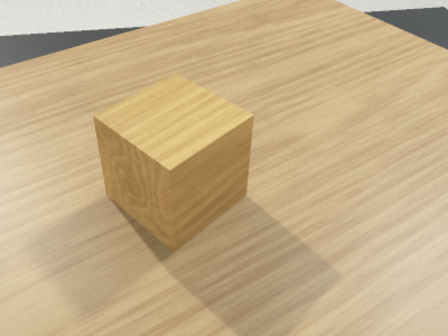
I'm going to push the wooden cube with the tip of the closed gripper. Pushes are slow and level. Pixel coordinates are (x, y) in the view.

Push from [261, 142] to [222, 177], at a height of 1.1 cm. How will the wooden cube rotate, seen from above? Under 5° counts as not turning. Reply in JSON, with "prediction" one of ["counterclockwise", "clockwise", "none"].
{"prediction": "clockwise"}
